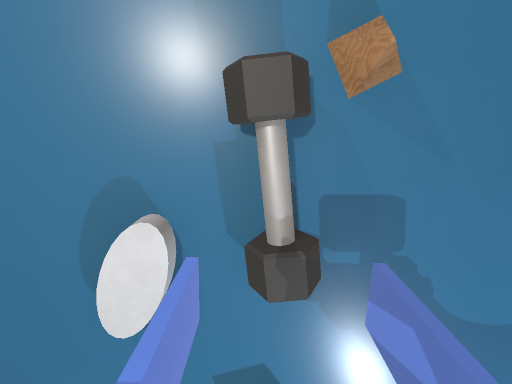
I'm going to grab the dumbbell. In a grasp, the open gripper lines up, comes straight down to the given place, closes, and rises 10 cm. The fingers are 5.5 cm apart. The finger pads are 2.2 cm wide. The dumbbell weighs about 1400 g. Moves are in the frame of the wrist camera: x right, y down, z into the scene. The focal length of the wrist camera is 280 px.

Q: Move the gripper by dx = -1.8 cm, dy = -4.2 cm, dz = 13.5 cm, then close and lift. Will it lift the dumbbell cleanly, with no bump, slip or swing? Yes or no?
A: No

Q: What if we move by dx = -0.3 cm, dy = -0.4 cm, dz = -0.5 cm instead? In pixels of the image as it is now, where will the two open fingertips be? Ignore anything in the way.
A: (184, 282) and (363, 288)

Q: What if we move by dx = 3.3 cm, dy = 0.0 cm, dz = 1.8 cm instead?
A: (292, 272) and (433, 277)

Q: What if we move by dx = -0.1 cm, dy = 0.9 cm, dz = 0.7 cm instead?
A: (199, 306) and (355, 311)

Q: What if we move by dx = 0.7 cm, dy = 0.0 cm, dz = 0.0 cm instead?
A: (222, 288) and (391, 294)

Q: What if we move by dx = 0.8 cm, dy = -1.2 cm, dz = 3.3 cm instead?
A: (233, 235) and (357, 239)

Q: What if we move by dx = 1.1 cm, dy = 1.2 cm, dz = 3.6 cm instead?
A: (238, 288) and (360, 291)

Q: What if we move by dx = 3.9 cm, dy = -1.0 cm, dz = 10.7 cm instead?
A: (285, 221) and (362, 224)
